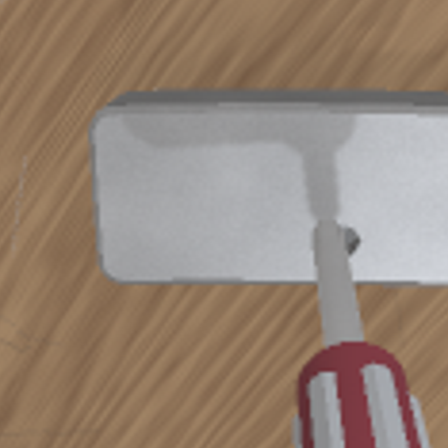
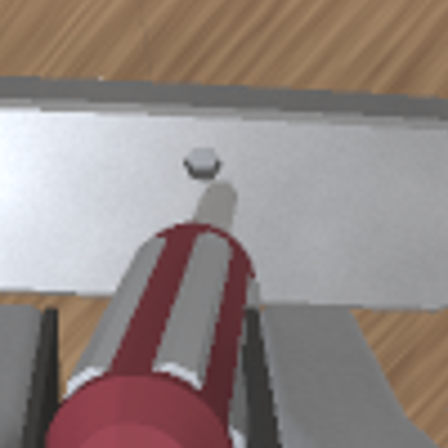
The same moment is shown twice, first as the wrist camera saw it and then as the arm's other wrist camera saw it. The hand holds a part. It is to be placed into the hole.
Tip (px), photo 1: (327, 232)
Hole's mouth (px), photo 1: (343, 241)
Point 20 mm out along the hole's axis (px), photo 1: (343, 275)
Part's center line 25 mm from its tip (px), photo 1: (336, 291)
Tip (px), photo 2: (220, 195)
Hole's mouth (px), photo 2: (203, 164)
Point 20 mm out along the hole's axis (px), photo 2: (202, 200)
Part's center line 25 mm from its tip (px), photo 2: (210, 228)
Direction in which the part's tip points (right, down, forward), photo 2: [0.12, -0.22, 0.97]
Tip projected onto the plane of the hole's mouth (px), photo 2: (219, 184)
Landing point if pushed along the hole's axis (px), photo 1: (327, 223)
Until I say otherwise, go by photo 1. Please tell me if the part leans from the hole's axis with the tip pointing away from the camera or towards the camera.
Towards
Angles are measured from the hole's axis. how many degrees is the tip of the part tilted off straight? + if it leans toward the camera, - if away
+7°
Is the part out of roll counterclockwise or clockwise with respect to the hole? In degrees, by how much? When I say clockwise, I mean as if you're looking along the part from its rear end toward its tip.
Hard to tell from this view: somewhere between 19 degrees clockwise and 12 degrees counterclockwise. I'd look again from closer, or from another side.
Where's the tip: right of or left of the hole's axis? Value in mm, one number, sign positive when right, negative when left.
-3.3
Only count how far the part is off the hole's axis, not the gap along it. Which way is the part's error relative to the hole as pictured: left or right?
Left
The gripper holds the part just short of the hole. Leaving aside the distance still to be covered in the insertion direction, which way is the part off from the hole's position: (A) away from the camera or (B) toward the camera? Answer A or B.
B
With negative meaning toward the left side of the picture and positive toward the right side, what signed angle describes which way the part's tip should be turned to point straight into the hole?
+5°
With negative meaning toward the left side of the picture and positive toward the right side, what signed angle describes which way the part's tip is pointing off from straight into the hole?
-5°
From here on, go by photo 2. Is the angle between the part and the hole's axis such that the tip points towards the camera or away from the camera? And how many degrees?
7 degrees away
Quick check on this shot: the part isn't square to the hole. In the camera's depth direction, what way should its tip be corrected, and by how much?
Toward the camera, 7°
